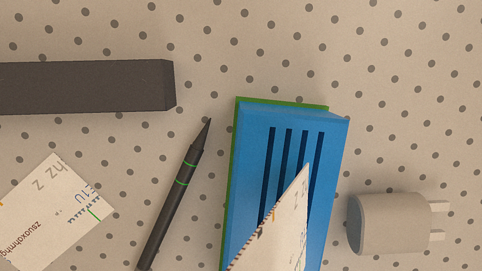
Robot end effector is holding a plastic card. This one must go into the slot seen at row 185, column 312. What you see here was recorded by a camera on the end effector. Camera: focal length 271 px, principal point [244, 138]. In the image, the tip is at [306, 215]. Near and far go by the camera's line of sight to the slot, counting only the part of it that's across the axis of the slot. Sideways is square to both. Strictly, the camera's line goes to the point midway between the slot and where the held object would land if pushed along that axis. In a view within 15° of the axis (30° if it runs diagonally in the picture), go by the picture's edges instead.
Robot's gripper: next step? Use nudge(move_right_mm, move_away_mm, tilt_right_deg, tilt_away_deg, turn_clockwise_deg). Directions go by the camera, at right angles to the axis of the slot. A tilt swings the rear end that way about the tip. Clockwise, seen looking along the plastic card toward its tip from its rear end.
nudge(10.3, -7.9, 21, 16, 7)

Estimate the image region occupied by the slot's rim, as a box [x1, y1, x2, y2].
[301, 131, 324, 233]

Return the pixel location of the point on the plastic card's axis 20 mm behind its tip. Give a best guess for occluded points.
[296, 236]

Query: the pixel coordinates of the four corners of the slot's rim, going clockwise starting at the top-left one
[318, 131], [324, 132], [306, 233], [301, 233]

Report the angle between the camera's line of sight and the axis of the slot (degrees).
28

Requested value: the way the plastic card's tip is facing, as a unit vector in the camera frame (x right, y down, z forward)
[0.41, -0.18, 0.90]

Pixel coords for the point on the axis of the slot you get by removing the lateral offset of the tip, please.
[317, 192]

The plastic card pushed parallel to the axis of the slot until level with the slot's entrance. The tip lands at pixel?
[301, 206]

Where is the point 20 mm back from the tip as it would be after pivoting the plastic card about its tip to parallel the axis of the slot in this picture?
[318, 240]
